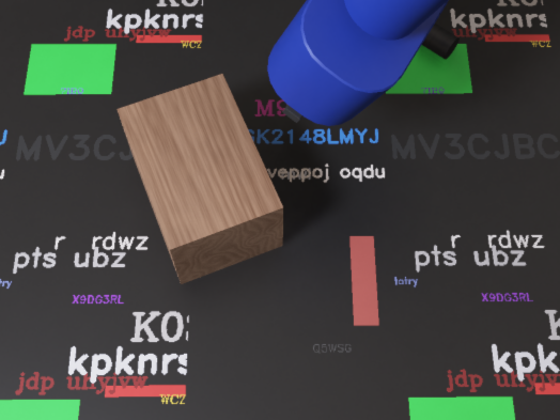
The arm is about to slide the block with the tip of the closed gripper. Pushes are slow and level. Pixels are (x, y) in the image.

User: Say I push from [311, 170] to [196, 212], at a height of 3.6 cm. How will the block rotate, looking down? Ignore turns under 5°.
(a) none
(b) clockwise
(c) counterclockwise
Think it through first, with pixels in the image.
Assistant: In the image, it goes mostly left.
The center of mass is at [201, 179]. Projected to the push's height, it's at [200, 171].
The push's line passes below the center of mass.
Pushing left, below the center of mass, turns it clockwise.
Answer: b
